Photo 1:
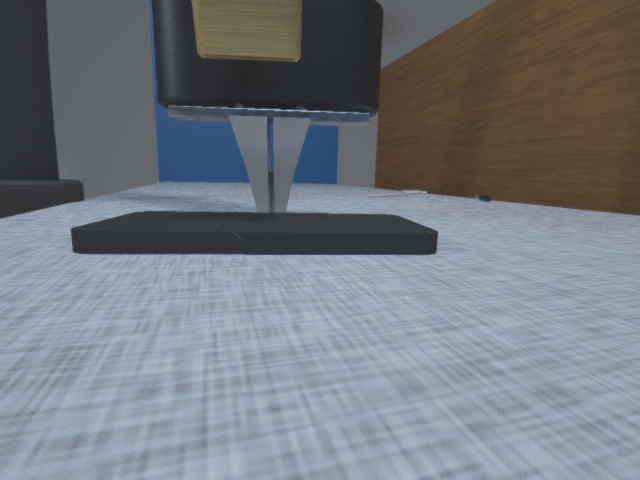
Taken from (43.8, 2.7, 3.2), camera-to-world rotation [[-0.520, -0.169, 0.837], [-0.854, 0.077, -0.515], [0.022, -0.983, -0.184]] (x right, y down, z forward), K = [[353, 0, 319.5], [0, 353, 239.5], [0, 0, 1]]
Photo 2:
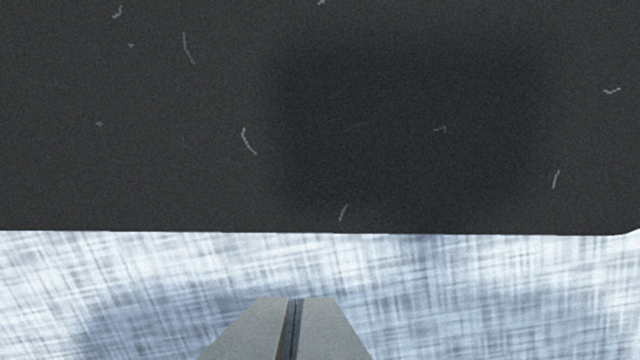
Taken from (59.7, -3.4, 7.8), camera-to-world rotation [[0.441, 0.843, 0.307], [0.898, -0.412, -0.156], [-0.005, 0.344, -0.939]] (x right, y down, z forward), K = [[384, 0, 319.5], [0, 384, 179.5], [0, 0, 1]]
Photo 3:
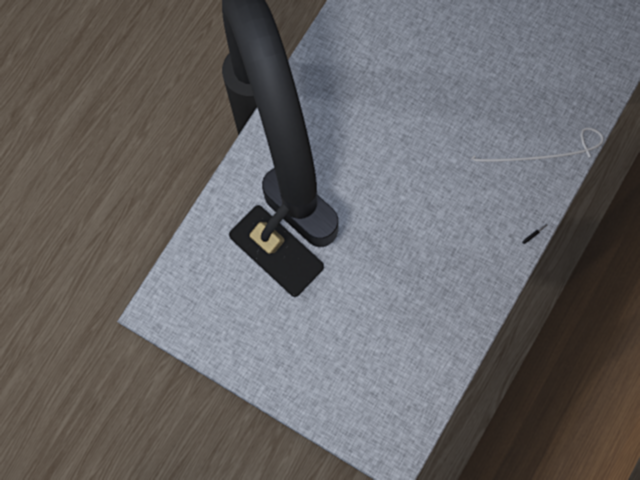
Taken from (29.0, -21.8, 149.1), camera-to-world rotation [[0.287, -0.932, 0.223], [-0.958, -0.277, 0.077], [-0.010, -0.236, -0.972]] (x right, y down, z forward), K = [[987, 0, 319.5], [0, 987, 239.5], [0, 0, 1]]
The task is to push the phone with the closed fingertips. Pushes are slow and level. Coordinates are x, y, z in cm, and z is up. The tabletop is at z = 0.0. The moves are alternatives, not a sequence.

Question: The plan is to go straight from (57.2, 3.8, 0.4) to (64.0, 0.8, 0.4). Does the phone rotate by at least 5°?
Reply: Yes

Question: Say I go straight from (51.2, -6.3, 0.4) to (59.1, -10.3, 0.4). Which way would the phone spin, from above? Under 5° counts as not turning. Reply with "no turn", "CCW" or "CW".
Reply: CCW

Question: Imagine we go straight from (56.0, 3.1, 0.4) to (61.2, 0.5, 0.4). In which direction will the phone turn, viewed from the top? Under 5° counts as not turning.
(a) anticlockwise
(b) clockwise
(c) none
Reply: b

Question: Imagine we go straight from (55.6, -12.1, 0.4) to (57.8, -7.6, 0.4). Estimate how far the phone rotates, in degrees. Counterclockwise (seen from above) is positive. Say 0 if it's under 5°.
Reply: 0

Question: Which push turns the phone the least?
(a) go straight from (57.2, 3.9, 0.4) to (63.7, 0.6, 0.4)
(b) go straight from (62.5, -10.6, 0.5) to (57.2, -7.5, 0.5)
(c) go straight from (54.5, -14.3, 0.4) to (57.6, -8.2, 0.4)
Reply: (c)

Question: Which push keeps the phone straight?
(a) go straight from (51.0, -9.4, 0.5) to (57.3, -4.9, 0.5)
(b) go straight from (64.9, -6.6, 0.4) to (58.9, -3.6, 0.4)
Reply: (b)

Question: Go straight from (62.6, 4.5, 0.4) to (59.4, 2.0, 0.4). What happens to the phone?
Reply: It slides, and turns counterclockwise by about 10° (seen from above).

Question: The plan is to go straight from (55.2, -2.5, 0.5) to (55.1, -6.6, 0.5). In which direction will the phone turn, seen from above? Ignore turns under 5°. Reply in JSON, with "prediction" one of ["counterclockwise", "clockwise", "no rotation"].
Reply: {"prediction": "counterclockwise"}

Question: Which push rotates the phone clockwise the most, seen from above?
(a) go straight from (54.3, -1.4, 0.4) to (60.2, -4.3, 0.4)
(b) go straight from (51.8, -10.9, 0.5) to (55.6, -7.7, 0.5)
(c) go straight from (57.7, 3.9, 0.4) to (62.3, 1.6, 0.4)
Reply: (c)

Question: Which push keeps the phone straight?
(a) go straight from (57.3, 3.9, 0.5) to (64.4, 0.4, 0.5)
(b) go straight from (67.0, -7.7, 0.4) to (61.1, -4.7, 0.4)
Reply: (b)
